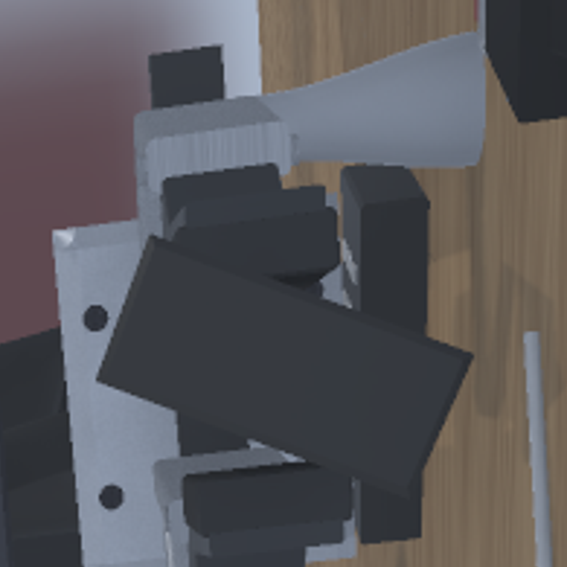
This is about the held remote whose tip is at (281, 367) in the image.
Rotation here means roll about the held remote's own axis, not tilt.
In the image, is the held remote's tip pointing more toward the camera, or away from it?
Toward
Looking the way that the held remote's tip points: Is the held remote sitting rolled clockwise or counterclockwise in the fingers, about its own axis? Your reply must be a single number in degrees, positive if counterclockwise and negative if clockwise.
27
